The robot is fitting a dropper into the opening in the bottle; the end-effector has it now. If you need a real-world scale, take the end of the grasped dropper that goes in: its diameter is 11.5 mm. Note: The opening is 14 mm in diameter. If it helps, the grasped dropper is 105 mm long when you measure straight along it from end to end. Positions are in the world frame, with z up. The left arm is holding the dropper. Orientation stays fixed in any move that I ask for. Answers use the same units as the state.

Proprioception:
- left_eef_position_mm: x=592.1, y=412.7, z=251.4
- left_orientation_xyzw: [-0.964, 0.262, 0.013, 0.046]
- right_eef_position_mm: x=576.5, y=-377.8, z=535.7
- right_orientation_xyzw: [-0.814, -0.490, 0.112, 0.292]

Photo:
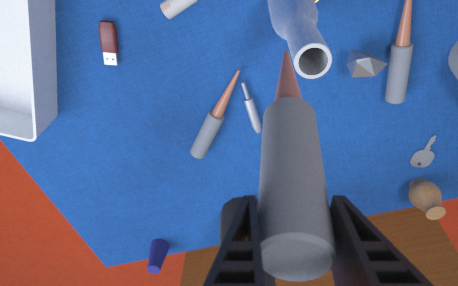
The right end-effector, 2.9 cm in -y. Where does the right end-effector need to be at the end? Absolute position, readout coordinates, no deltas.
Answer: x=576.5, y=-406.8, z=535.7
